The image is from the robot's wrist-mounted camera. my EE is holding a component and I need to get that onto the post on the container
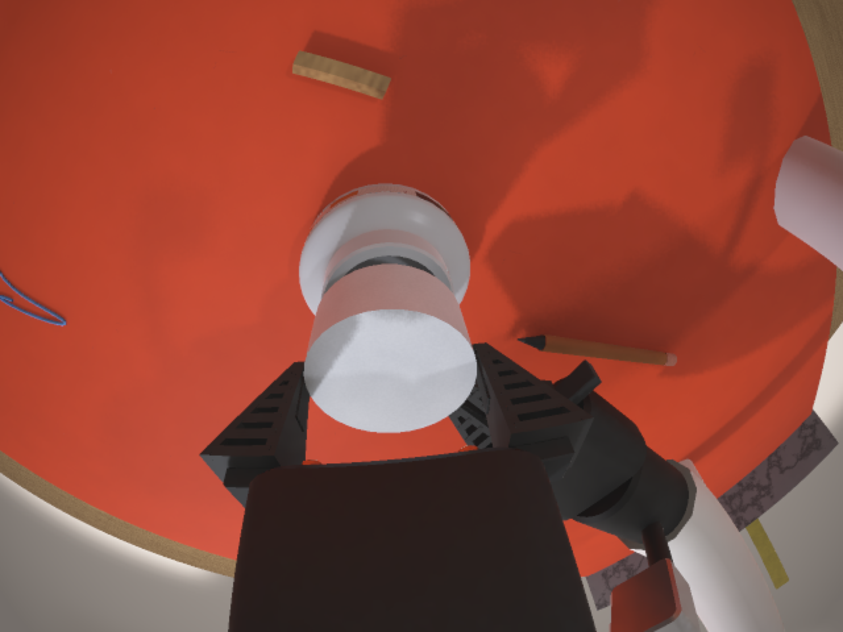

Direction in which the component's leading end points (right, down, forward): [-0.09, -0.58, 0.81]
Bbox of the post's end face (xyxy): [323, 246, 452, 354]
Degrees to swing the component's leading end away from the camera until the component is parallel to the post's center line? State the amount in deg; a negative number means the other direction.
-0.2
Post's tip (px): x=388, y=305
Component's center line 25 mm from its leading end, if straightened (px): x=394, y=377
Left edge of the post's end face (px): x=324, y=312
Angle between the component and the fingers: 0.0°
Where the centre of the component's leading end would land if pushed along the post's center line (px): x=388, y=324
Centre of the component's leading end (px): x=388, y=329
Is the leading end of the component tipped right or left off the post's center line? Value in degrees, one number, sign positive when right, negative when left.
2.4
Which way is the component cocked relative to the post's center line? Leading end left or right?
Right
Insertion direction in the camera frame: [-0.14, -0.58, 0.80]
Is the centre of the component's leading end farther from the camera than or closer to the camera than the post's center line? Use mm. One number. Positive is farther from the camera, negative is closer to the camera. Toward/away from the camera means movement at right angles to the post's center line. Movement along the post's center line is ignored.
8
